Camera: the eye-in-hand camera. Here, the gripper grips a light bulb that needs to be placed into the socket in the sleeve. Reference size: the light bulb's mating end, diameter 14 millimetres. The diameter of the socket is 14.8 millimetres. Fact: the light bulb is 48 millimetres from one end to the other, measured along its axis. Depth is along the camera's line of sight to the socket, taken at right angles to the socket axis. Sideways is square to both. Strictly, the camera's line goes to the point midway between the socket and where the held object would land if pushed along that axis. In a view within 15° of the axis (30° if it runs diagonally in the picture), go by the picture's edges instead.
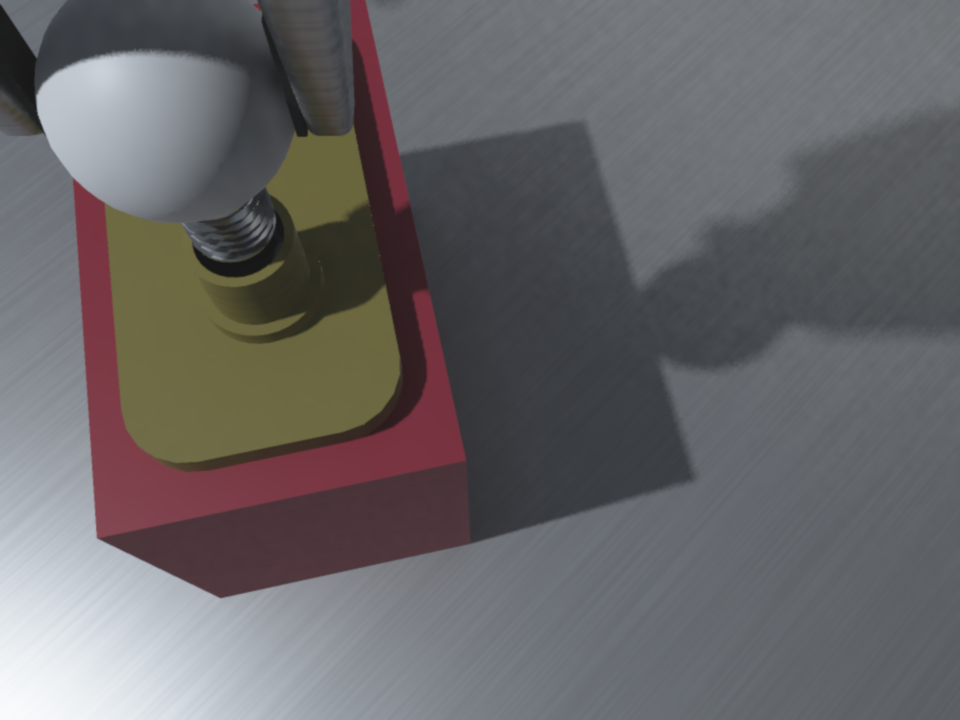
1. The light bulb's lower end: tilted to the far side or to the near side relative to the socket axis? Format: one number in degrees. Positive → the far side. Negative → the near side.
0.0

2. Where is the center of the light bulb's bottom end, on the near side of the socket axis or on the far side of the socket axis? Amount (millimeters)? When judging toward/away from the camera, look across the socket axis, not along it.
0 mm

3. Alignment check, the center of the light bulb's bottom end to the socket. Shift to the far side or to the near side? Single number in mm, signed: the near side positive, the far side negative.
0

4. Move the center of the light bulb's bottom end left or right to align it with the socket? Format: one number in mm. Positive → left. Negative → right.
0
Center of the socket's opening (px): [238, 236]
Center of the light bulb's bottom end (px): [233, 225]
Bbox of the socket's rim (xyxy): [192, 196, 284, 277]
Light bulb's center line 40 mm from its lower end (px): [151, 56]
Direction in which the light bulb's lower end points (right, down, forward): [0.00, 0.37, 0.93]
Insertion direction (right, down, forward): [0.00, 0.37, 0.93]

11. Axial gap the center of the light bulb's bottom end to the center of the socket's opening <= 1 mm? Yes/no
No
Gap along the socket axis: 3 mm
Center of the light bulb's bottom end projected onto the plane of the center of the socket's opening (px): [238, 234]
